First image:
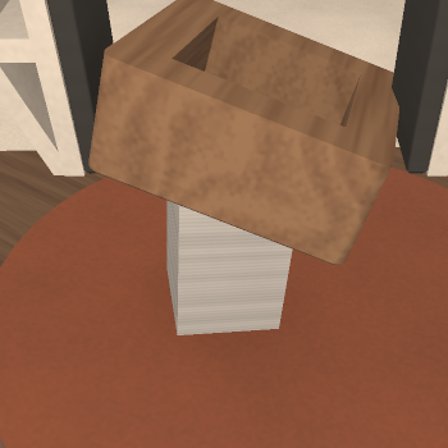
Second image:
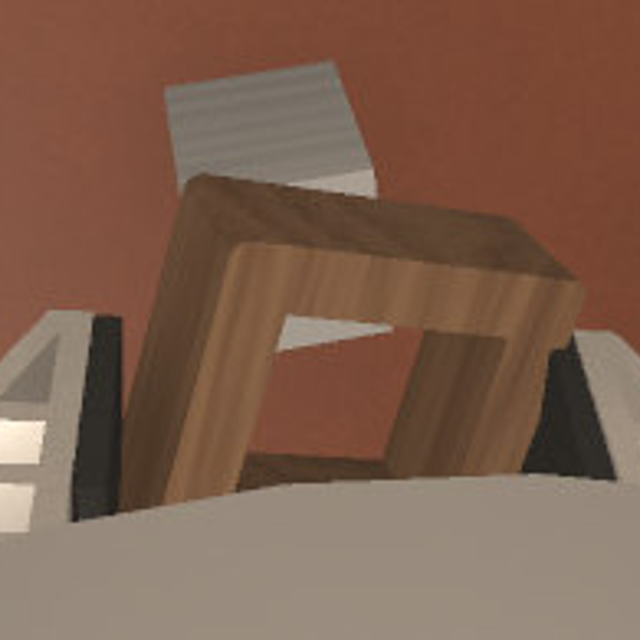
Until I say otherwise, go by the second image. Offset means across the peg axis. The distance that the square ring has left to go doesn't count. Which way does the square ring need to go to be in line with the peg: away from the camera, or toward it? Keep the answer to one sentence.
It needs to go toward the camera.

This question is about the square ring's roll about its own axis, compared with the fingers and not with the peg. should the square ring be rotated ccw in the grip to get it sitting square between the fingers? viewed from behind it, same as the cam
yes

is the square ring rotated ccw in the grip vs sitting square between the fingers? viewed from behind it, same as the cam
no

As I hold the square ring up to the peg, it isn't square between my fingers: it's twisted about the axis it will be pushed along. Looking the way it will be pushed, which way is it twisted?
Clockwise

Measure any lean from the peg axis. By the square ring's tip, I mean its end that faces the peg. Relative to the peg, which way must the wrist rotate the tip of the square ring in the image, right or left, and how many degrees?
Right, 12 degrees

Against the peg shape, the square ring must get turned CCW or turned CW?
CCW
